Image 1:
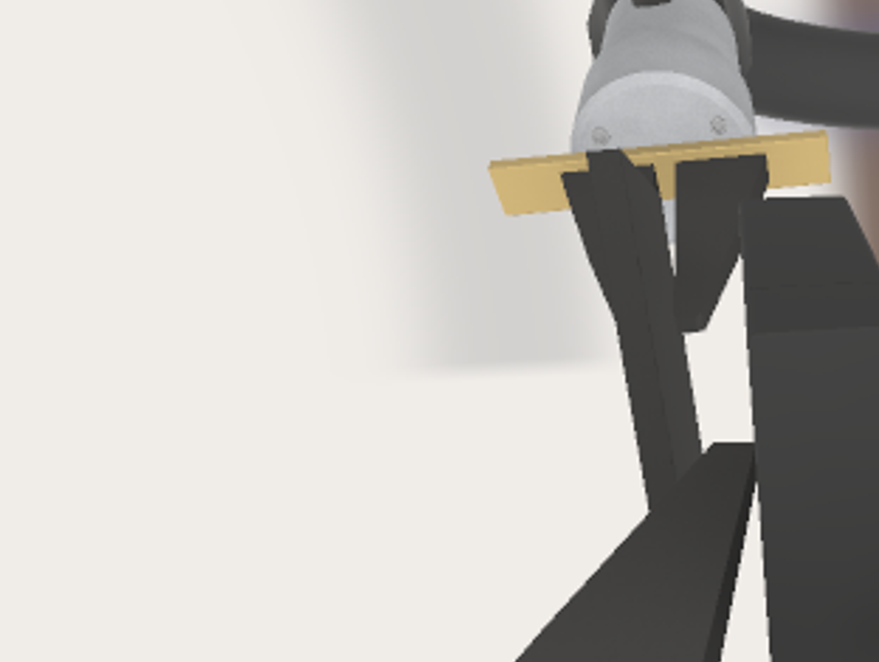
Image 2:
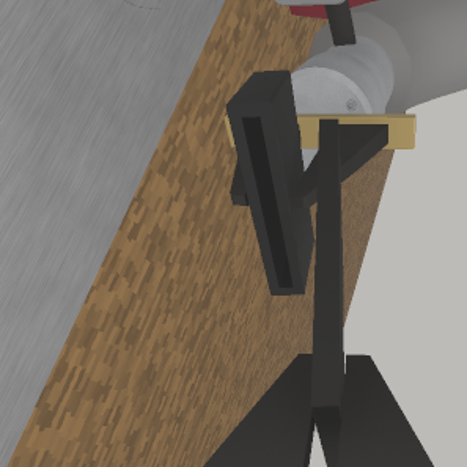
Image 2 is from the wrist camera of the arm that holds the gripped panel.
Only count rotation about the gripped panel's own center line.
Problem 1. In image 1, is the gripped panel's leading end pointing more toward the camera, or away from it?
Toward

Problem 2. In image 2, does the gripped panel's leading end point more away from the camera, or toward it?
Away
